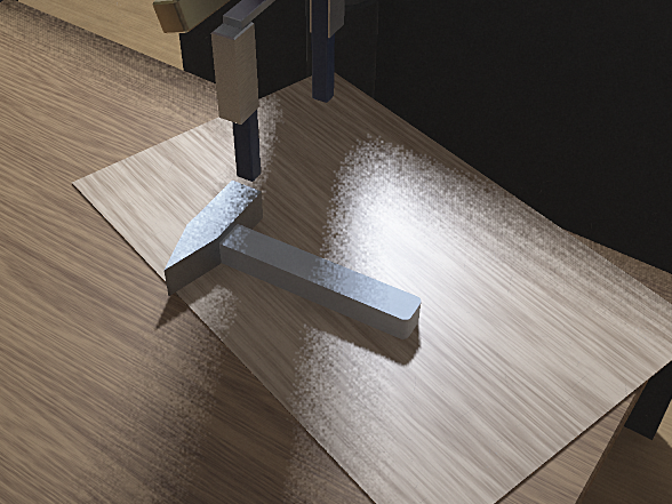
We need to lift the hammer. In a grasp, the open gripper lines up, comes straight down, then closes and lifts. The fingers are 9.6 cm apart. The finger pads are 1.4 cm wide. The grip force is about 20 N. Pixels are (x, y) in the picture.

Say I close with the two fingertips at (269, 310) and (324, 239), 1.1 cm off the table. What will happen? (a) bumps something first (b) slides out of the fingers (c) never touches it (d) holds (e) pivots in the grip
e
